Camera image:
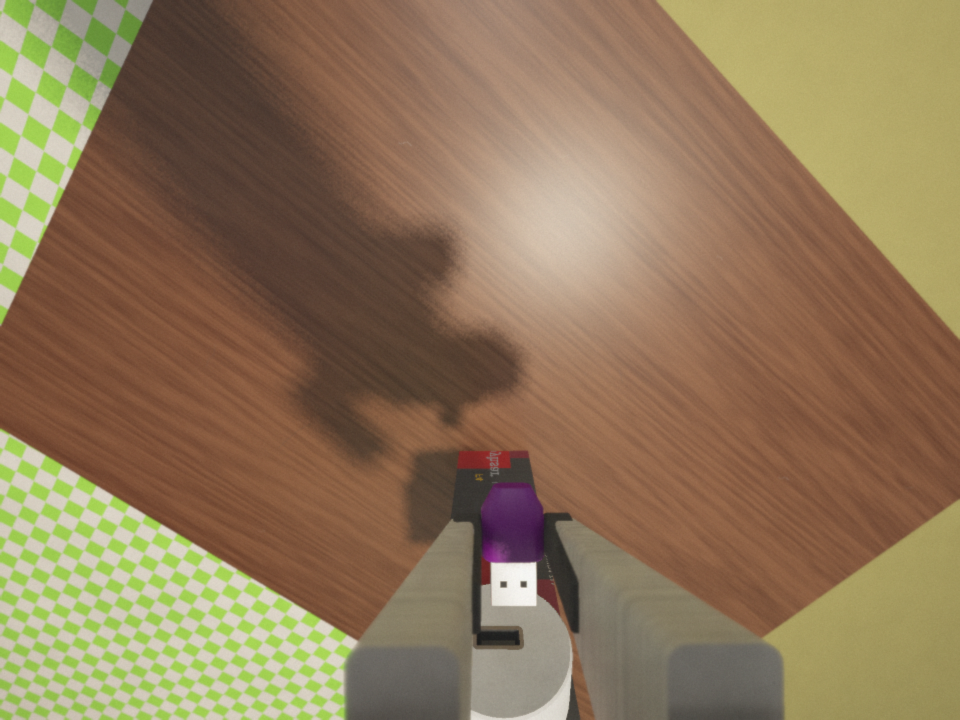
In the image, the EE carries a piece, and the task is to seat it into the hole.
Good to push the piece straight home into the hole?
No. Swing the piece's tail end 19 degrees nearer to the camera, pivoting on its tip. Move the piece 4.2 mm to the left and 2.8 mm further from the camera. Then slide it straight in.

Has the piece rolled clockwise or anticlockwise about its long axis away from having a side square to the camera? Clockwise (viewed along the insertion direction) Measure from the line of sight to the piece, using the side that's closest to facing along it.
anticlockwise

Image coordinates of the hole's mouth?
x=498, y=637

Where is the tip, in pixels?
x=513, y=601

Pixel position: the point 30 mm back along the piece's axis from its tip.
x=512, y=487

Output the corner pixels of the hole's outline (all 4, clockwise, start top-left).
x=476, y=629, x=518, y=629, x=520, y=645, x=476, y=645

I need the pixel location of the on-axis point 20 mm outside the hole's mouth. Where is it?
x=497, y=582

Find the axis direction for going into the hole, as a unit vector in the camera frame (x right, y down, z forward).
[0.01, 0.96, 0.29]

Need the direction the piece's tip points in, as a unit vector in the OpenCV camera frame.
[0.01, 1.00, -0.04]

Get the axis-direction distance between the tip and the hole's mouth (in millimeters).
16.6 mm

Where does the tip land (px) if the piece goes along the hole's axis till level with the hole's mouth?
x=512, y=647
